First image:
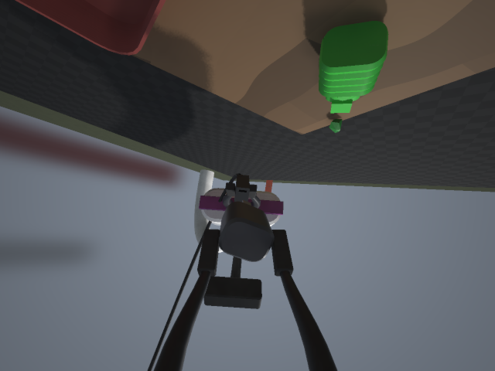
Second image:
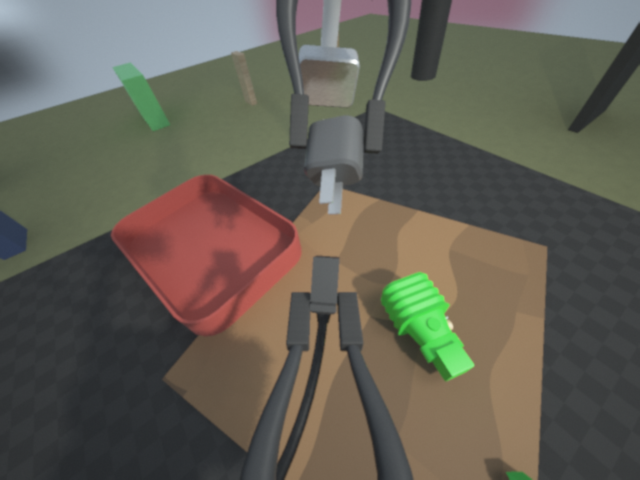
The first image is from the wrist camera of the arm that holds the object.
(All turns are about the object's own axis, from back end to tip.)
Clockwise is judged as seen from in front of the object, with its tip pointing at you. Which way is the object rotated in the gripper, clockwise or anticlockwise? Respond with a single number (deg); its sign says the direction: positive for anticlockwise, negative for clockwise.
23

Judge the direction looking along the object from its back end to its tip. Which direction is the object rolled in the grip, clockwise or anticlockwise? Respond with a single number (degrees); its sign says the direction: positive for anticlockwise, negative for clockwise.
-23

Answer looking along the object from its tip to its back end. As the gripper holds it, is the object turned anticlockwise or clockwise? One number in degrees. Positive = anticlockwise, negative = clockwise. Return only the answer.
23

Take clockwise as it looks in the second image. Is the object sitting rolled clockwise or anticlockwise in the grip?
anticlockwise
